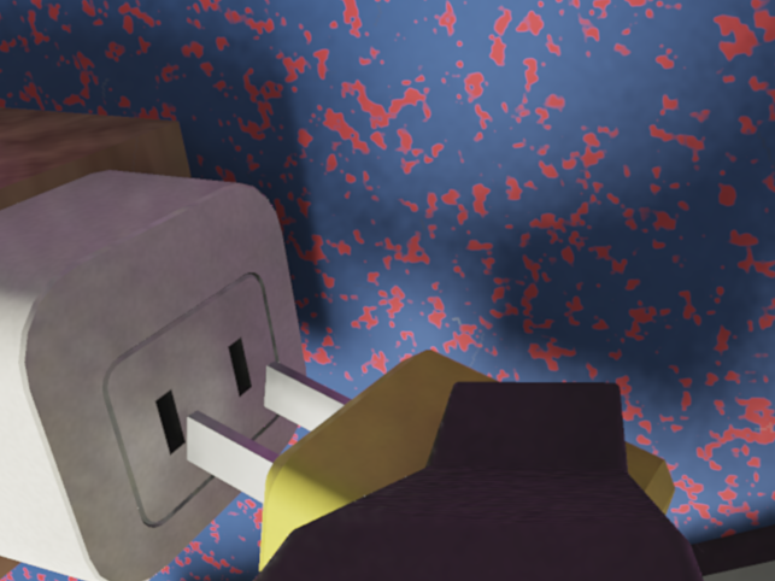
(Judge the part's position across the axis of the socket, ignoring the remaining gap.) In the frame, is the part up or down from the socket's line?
It's down from the line in the frame.

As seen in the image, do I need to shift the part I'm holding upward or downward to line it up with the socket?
upward

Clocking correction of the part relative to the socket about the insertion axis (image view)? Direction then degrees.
CCW 2 deg

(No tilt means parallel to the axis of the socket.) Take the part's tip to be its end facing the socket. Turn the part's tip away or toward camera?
away

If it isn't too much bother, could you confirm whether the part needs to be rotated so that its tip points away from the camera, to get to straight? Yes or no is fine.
Yes

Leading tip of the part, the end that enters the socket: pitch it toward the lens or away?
Away

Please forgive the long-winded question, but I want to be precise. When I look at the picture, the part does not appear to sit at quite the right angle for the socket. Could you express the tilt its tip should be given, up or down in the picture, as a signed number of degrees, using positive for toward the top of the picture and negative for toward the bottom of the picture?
-15°

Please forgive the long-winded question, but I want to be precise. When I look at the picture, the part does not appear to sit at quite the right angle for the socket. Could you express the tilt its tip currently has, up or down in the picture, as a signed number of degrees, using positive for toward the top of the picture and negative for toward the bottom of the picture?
+15°
